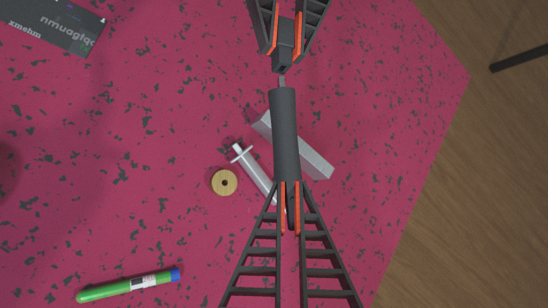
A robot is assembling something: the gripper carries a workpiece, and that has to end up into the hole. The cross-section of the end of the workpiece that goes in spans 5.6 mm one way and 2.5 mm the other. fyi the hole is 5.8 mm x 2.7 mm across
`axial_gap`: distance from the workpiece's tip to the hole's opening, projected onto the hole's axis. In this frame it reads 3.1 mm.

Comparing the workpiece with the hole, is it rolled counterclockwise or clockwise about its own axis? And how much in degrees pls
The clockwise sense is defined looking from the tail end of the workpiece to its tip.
Unclear from this view: probably between 22.0° clockwise and 18.0° counterclockwise. A closer look or another angle would help.
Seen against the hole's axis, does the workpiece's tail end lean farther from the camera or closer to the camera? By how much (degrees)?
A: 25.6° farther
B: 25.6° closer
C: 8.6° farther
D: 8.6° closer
C
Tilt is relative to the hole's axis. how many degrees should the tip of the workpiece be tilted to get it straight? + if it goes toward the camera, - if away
-8.6°
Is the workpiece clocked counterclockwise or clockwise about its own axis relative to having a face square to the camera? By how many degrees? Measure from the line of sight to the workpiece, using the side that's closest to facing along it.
Unclear from this view: probably between 29.0° clockwise and 10.0° counterclockwise. I'd look again from closer, or from another side.
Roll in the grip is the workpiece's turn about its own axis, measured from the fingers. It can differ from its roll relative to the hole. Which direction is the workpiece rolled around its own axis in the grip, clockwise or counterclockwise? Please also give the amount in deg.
Hard to tell from this view: somewhere between 32.0° clockwise and 7.0° counterclockwise. I'd look again from closer, or from another side.
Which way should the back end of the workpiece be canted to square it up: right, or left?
It should be canted left.
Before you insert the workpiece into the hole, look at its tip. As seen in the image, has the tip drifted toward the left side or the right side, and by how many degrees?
The left side, 2.7 degrees
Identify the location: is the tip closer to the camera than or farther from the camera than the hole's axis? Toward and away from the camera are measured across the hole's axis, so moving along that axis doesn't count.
Farther
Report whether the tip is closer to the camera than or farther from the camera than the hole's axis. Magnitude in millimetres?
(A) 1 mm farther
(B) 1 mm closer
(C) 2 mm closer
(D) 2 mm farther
D
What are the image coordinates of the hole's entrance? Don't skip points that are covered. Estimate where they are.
(281, 68)
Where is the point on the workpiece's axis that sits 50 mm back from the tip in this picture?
(288, 181)
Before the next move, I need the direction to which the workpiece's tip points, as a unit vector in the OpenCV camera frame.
[-0.07, -0.99, 0.08]
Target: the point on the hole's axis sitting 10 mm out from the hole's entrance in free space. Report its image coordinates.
(282, 88)
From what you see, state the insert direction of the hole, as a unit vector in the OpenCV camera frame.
[-0.02, -0.97, 0.23]
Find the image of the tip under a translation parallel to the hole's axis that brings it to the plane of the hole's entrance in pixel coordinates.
(280, 70)
